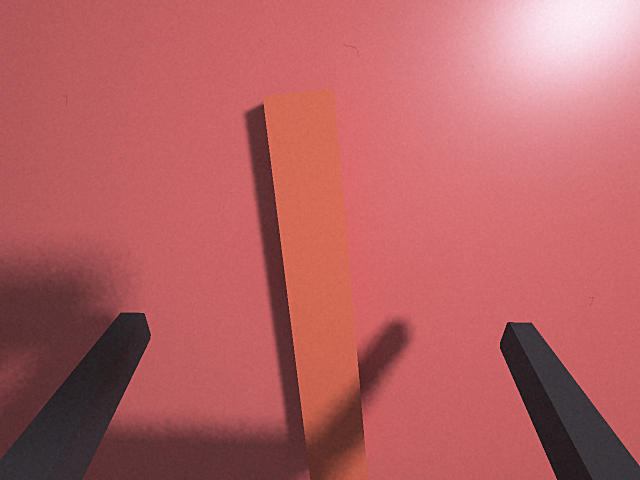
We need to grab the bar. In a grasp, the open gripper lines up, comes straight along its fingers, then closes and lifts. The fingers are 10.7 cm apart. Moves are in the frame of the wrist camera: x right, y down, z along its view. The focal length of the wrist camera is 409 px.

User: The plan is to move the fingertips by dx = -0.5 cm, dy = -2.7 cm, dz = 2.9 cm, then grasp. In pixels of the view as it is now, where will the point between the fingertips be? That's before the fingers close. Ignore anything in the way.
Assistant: (310, 239)

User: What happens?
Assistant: It's held firmly, and lifts cleanly.

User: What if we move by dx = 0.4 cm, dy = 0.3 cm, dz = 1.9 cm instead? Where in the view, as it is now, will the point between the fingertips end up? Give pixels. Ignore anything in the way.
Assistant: (334, 324)

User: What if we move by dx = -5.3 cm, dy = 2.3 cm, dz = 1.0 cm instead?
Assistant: (159, 393)
